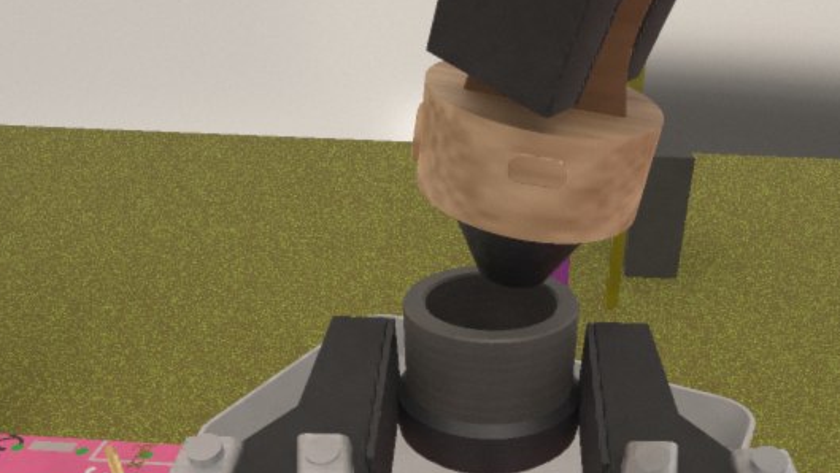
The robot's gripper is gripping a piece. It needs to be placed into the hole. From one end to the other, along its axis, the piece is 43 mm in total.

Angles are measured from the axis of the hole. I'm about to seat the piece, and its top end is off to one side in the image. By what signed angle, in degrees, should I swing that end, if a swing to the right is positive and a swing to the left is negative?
-8°

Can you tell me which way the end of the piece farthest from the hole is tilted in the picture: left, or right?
Right

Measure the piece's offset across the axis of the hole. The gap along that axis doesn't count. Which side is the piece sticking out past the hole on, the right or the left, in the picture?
right

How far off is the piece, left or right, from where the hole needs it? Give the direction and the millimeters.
3 mm right

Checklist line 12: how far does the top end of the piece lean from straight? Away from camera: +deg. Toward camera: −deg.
-5°

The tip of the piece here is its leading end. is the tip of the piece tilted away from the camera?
yes

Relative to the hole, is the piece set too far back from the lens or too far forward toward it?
Too far back from the lens, 4 mm.
